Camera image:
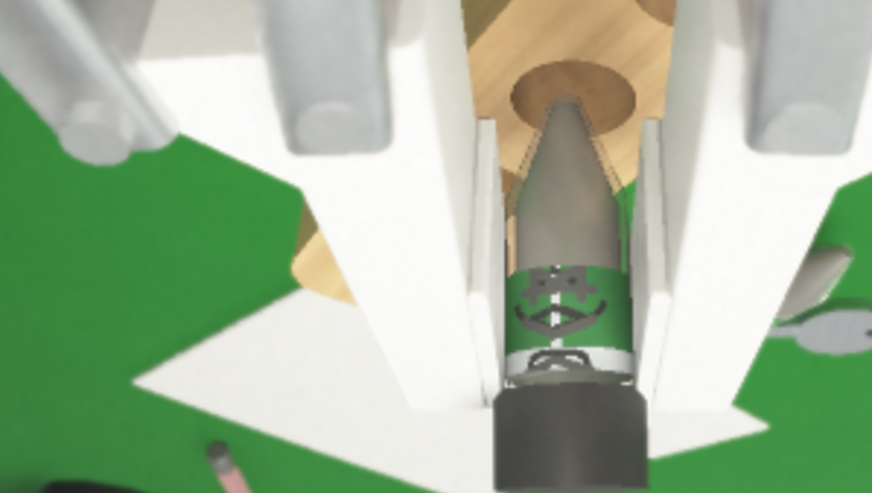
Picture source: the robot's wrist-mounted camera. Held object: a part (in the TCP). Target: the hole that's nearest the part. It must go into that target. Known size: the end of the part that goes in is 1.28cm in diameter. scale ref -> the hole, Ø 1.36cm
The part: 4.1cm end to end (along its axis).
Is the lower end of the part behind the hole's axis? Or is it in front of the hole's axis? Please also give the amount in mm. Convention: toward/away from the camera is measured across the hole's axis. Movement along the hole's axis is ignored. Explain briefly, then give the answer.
Tip at [565, 99], hole at [573, 100]
Gap along the axis ≈ 0.6 mm
Pushed straight in, it lands at [565, 95]
Its miss has a component of 4.7 px toward the viewer
Scale that way ≈ 5.72 px/mm
Offset = 4.7 / 5.72 = 0.8 mm
Final answer: in front, 0.8 mm
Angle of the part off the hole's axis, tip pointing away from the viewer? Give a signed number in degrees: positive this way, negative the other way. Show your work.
If it were straight, the part would be seen about 52° from end-on
It's seen about 66° from end-on
Its tail end leans 66 - 52 = 14° away from the viewer, so its tip points toward the viewer
Final answer: -14
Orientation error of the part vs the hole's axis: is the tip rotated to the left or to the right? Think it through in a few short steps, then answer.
Tip at [565, 99]
30 mm back along its center line: [569, 377]
If it were straight, that would be at [553, 354]
The difference has a component of 17.4 px to the right
At about 10.36 px/mm, that's 17.4 / 10.36 = 1.7 mm
Its tail end leans asin(1.7 / 30) = 3° that way, so its tip points to the left
Final answer: left
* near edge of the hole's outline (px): [575, 60]
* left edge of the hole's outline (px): [510, 98]
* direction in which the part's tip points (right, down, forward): [-0.02, -0.98, 0.20]
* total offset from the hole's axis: 1.2 mm
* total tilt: 15°
